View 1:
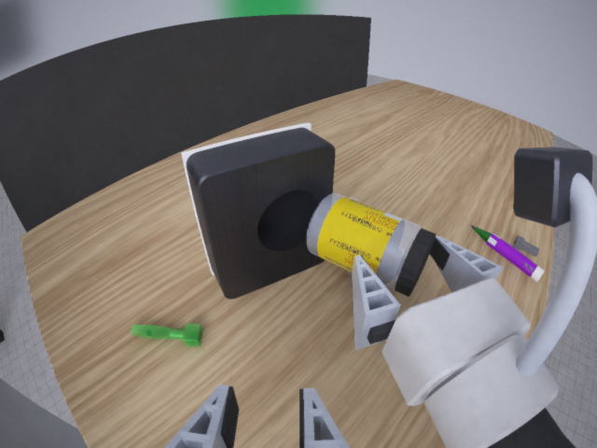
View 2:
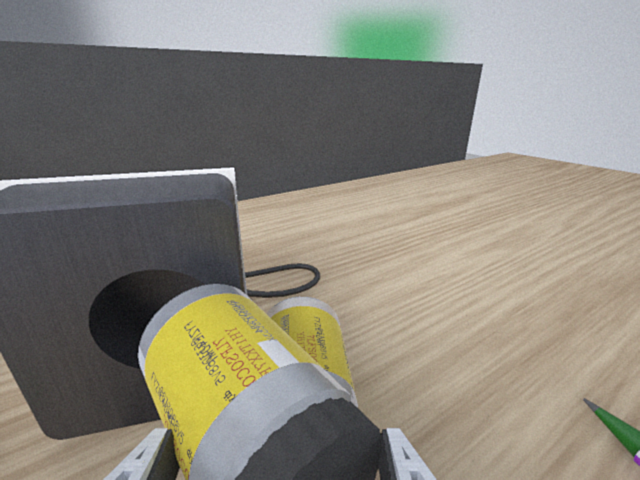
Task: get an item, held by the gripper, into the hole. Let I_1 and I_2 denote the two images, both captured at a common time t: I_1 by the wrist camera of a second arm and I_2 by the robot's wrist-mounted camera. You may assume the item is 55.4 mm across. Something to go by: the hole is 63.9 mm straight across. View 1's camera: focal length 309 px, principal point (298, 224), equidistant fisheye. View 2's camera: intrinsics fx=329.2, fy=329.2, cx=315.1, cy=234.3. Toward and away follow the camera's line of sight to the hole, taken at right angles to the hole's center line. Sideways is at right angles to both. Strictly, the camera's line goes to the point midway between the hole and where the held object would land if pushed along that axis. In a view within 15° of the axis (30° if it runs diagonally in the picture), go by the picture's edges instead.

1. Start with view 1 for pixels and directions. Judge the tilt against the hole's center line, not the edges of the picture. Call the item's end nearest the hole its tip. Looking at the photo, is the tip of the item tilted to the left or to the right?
To the left.

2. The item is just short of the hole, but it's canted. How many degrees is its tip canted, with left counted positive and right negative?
+20.8°

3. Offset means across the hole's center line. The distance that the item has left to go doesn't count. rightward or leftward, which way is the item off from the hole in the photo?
rightward

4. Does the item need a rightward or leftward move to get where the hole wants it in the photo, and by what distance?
Leftward, 20.0 mm

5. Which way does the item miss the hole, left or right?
right
